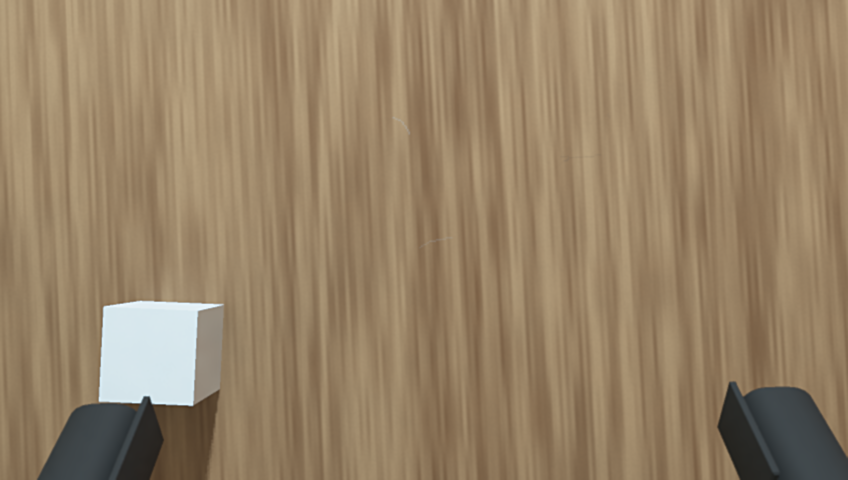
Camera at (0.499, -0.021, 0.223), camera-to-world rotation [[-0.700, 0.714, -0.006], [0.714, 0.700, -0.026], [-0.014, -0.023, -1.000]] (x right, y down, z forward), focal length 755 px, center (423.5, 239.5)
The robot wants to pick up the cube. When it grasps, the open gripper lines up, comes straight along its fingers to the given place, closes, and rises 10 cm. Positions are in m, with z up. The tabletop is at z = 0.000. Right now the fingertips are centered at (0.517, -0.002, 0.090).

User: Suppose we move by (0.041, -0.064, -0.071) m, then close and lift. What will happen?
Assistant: It's held firmly, and lifts cleanly.
